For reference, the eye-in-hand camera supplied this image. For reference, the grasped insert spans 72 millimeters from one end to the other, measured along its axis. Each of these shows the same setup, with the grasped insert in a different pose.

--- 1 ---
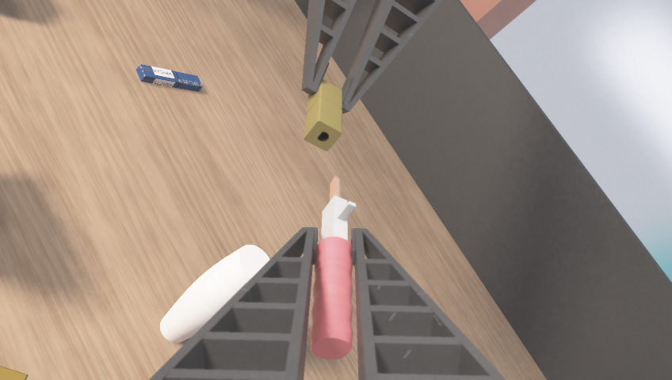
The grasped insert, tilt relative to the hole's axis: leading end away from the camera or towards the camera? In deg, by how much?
0 degrees
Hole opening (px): (322, 136)
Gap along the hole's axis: 19.8 mm

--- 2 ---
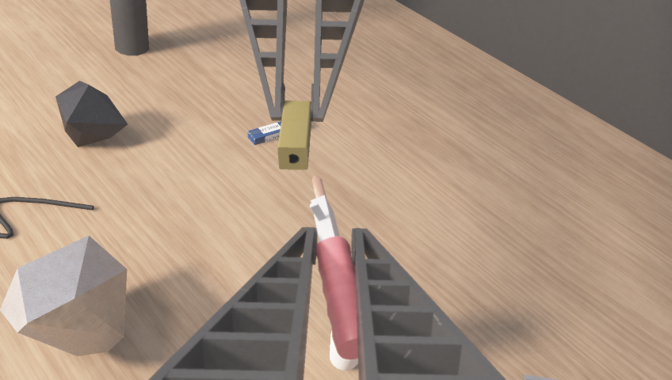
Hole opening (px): (293, 158)
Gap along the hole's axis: 10.3 mm

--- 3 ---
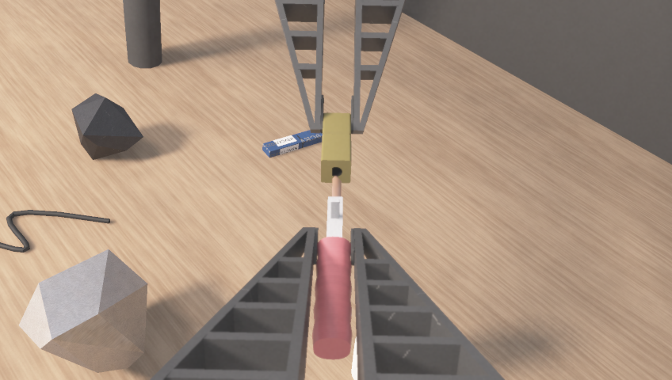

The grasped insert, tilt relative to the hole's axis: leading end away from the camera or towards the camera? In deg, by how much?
0 degrees
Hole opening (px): (335, 171)
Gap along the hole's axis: 3.4 mm

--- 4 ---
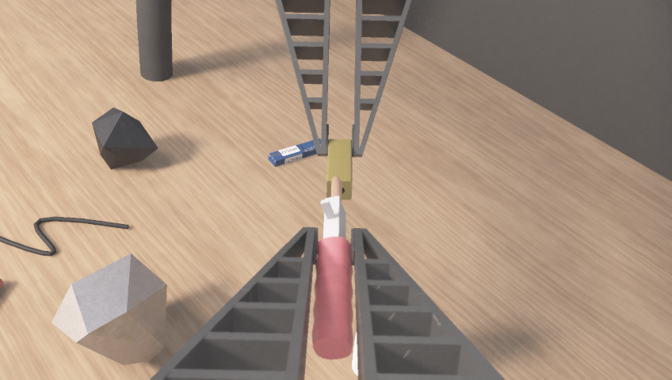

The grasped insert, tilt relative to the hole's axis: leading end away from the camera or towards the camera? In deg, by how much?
0 degrees
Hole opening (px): (339, 190)
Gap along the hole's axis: 27.3 mm

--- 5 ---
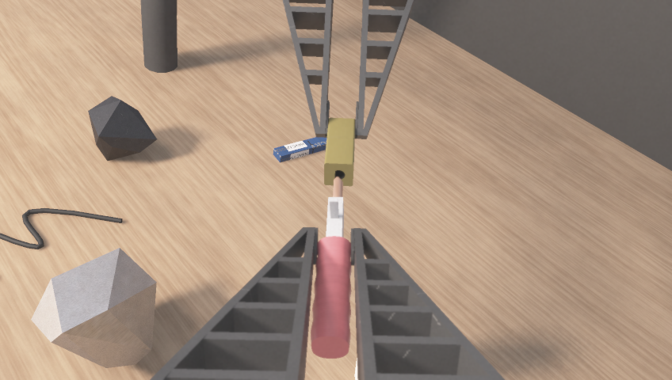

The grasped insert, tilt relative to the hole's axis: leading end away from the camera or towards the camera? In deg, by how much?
0 degrees
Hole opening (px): (338, 174)
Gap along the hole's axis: 7.4 mm

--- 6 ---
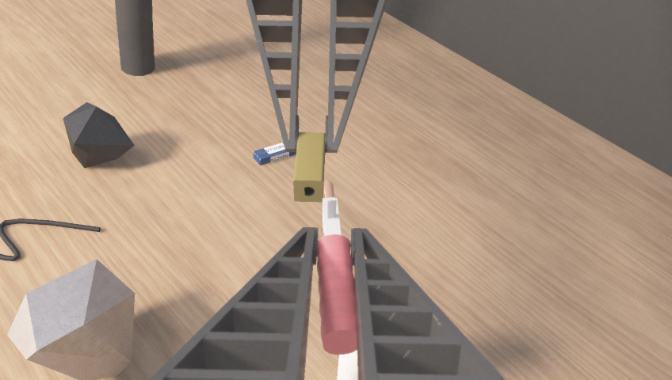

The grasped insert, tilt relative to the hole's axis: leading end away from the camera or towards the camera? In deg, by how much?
Away, 4 degrees
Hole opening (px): (308, 191)
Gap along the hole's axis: 2.1 mm

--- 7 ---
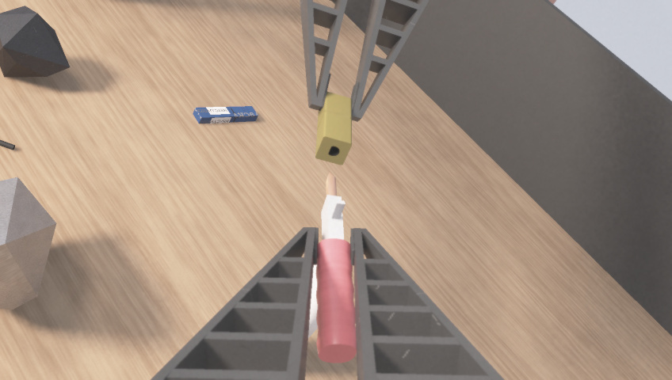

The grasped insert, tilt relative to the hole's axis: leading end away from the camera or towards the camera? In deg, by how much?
Towards, 3 degrees
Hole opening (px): (333, 151)
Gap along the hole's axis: 9.8 mm

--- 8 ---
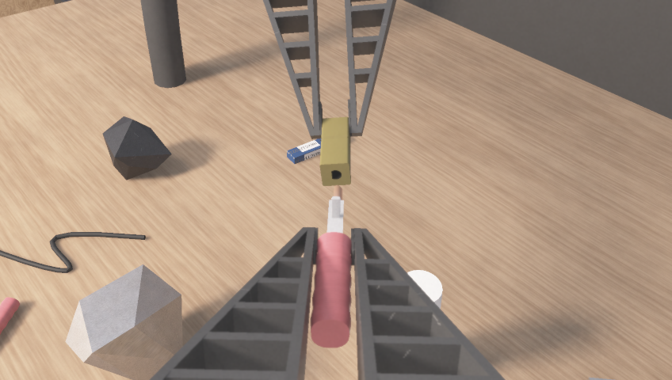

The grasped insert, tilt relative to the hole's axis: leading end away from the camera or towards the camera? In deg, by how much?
Away, 9 degrees
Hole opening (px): (335, 174)
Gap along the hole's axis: 8.3 mm
